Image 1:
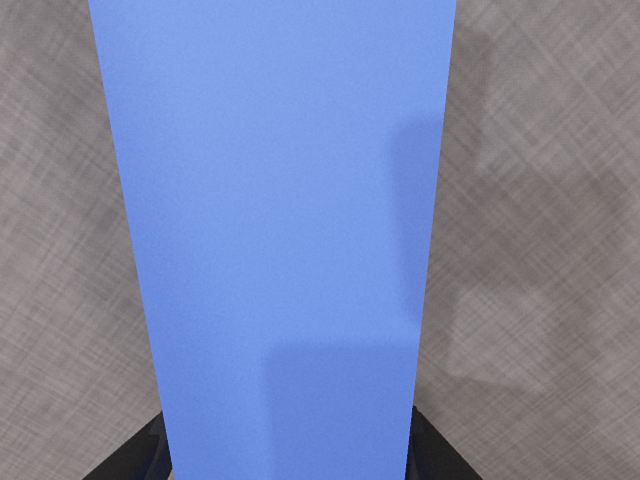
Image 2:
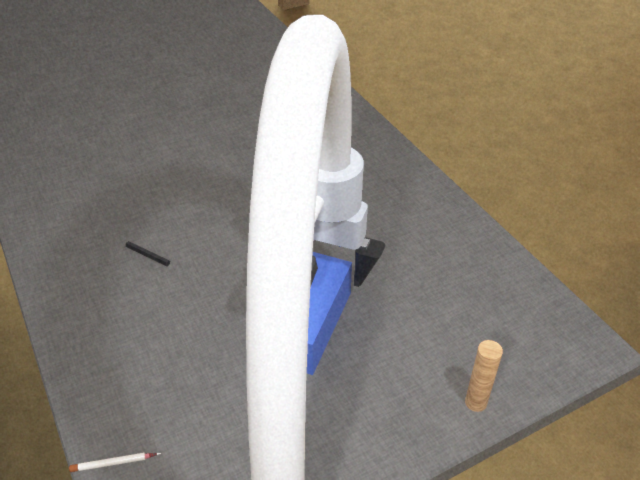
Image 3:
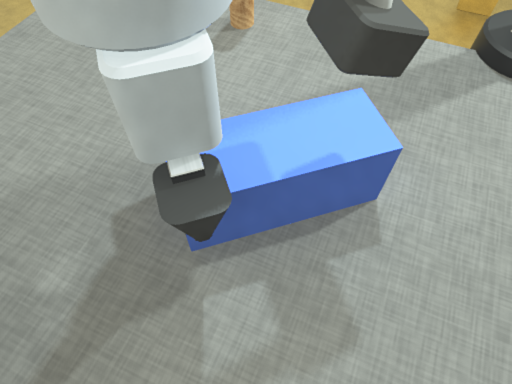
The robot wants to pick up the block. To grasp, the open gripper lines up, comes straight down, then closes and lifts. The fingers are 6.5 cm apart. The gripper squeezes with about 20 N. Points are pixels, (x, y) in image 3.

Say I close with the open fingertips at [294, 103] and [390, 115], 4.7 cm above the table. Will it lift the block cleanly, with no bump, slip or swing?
No.
